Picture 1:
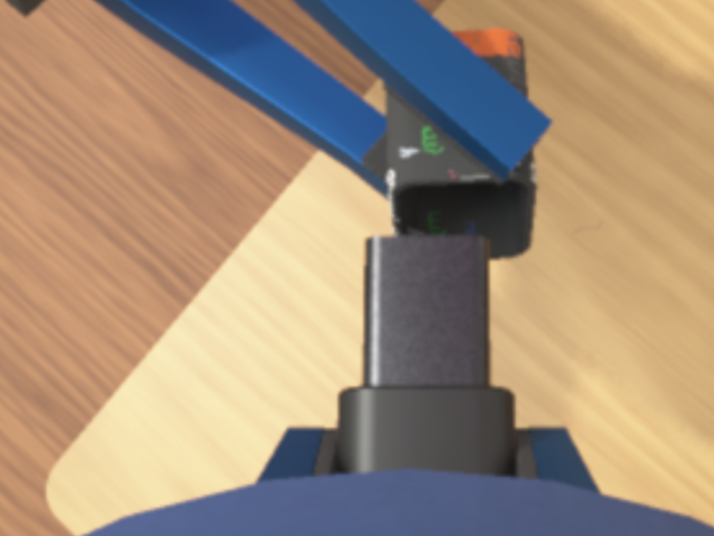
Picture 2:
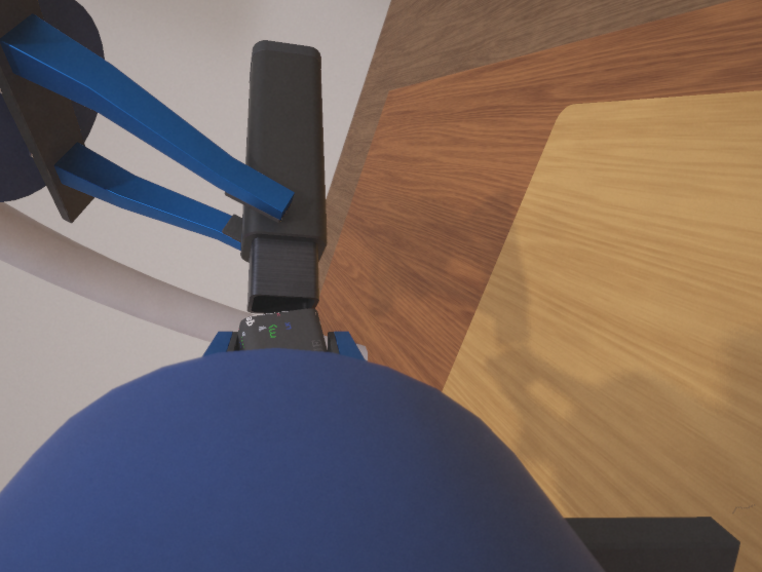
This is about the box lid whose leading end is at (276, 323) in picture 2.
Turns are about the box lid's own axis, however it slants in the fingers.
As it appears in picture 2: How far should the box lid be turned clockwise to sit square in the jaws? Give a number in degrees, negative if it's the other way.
-9.6
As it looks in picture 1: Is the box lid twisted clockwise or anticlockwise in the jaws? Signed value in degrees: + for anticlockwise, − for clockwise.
+9.6
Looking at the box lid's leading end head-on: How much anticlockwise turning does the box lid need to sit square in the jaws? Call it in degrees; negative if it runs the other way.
-9.6
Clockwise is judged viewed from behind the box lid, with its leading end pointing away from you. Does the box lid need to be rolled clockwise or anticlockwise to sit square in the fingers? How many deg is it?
Anticlockwise, 9.6 degrees
